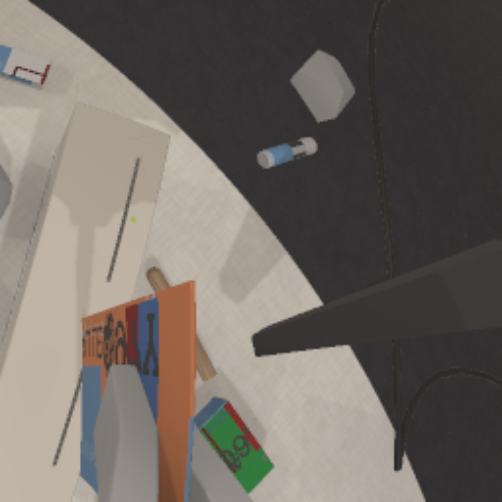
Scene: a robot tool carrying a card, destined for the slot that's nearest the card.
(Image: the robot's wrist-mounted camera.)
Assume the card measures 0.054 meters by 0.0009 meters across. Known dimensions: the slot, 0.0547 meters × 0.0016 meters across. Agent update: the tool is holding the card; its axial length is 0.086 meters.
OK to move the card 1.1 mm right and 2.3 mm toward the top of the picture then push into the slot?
No. That move goes the wrong way. Turn the card 16 deg clockwise, as seen from its back end. Move the card 1.1 mm right and 2.3 mm toward the bottom of the picture. Then guide it straight in.
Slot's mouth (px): [74, 398]
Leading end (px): [82, 397]
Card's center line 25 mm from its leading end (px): [102, 404]
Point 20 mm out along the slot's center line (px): [86, 404]
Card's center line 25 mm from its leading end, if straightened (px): [100, 406]
